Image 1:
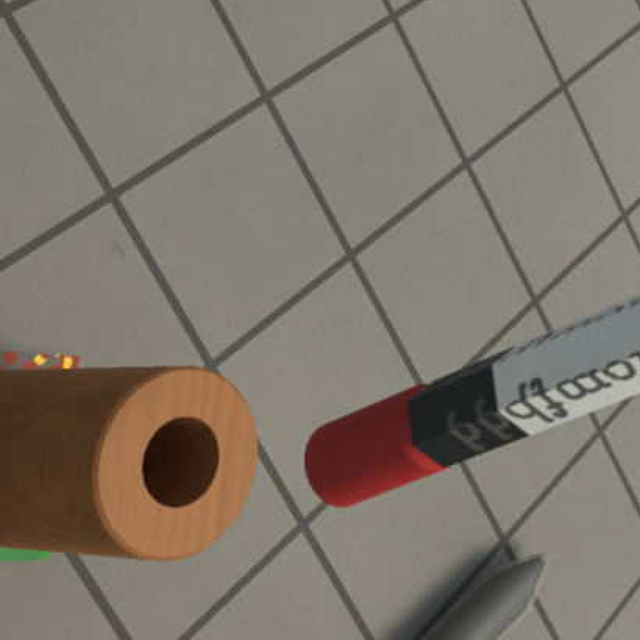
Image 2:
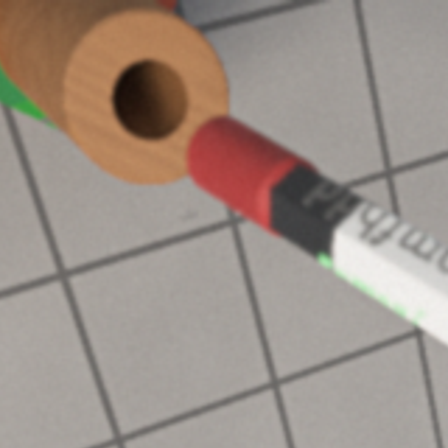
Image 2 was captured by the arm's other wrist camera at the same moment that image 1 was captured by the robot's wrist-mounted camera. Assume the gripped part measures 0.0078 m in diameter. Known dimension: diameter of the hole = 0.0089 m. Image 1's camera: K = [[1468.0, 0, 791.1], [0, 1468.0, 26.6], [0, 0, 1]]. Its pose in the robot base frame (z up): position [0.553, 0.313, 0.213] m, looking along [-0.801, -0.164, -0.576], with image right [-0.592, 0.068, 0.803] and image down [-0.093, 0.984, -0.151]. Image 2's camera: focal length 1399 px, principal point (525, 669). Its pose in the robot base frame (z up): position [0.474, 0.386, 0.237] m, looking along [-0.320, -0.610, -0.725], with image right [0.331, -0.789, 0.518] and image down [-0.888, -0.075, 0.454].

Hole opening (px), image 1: (181, 461)
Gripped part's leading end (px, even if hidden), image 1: (331, 467)
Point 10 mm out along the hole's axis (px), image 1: (246, 463)
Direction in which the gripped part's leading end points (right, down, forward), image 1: [-0.80, 0.40, 0.44]
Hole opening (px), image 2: (150, 100)
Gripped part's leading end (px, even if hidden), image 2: (213, 151)
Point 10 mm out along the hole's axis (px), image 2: (177, 122)
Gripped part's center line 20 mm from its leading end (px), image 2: (333, 224)
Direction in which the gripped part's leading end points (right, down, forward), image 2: [-0.68, -0.53, 0.50]
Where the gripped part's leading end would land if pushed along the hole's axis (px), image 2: (149, 100)
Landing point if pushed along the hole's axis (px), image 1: (181, 462)
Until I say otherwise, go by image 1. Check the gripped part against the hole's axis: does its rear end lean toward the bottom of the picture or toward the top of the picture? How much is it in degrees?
16.1° up
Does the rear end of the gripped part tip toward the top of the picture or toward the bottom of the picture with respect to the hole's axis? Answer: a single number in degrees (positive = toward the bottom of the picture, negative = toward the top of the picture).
-16.1
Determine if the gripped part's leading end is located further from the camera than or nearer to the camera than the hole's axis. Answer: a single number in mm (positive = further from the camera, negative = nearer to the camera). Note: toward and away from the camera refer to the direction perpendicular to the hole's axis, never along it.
0
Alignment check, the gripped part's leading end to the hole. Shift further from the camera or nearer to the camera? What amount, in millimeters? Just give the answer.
0 mm
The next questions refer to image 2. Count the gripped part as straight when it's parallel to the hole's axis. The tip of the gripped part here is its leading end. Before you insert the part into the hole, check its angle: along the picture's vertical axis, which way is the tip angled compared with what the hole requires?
Up
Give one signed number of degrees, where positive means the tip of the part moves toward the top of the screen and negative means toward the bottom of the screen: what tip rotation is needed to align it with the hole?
-7.6
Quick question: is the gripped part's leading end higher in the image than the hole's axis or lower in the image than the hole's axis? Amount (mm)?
0 mm
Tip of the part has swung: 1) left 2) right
1
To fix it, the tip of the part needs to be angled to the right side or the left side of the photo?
It needs to be angled to the right side.
